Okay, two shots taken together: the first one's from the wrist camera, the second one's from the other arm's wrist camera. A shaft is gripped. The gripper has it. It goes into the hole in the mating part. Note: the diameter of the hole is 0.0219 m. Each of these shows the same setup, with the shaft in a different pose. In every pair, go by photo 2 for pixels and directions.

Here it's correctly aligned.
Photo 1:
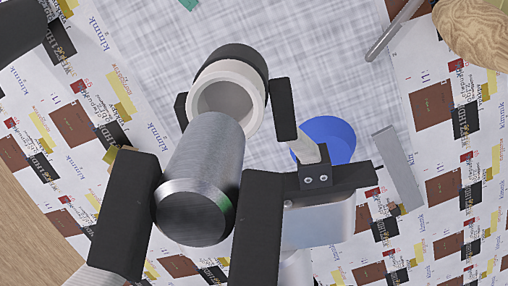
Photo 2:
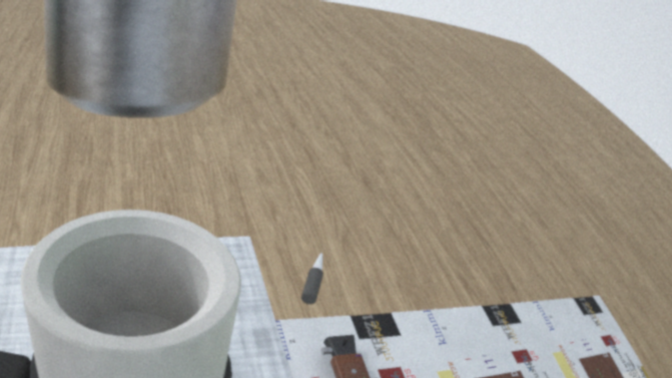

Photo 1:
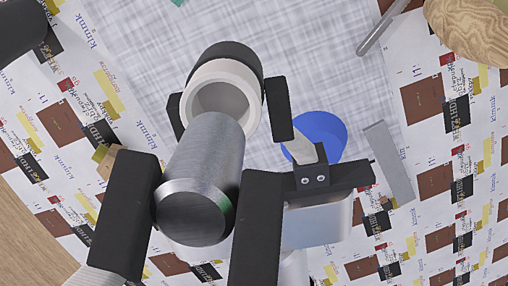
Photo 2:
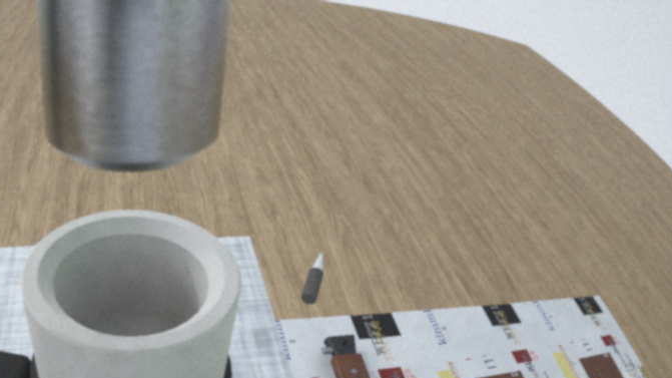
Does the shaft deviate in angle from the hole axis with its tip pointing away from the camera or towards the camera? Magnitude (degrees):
Towards, 1.7°
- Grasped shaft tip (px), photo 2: (132, 142)

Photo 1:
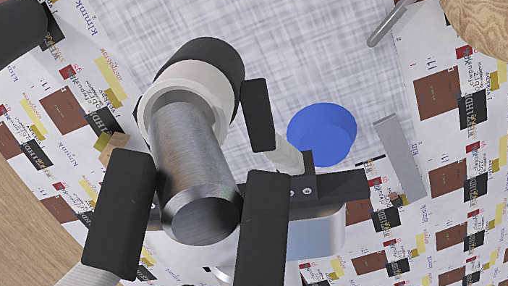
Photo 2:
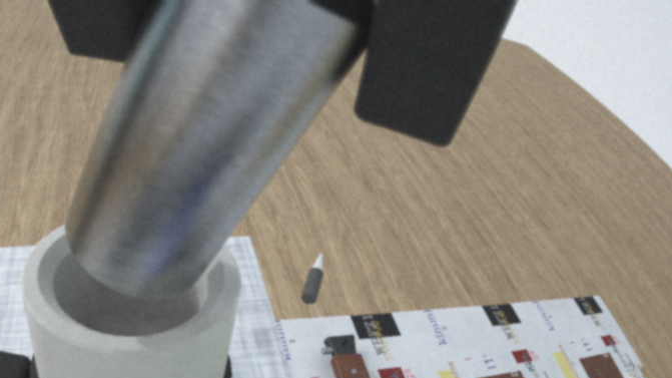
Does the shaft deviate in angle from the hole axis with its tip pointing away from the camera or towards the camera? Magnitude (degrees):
Away, 11.9°
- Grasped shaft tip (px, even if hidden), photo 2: (132, 246)

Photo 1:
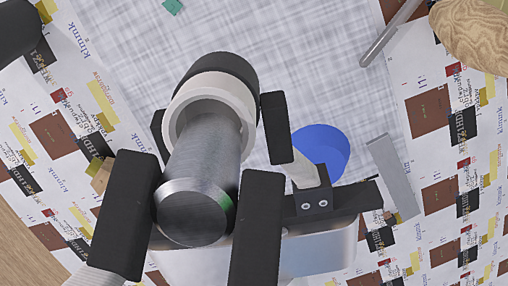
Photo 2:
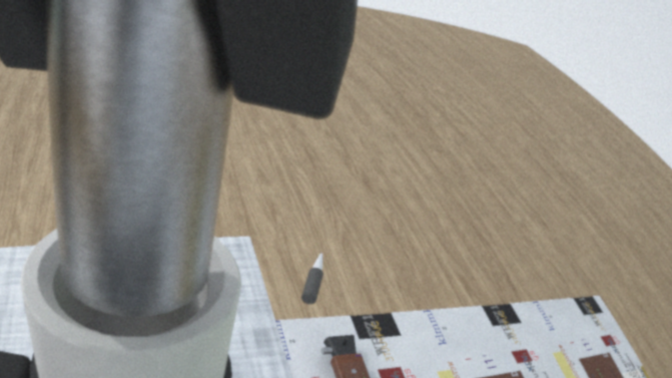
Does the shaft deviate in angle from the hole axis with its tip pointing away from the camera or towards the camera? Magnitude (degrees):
0.0°
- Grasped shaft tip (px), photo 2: (135, 276)

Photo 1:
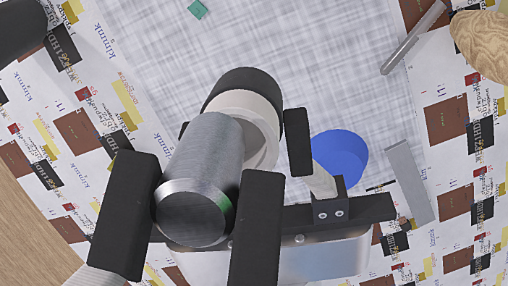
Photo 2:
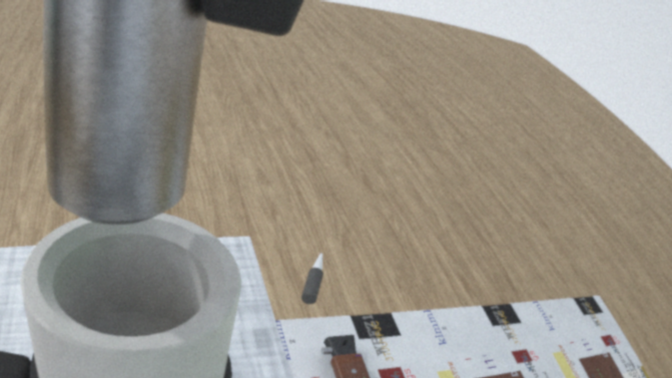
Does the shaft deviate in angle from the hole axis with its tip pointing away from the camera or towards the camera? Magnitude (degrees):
Away, 0.8°
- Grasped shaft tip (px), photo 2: (116, 193)
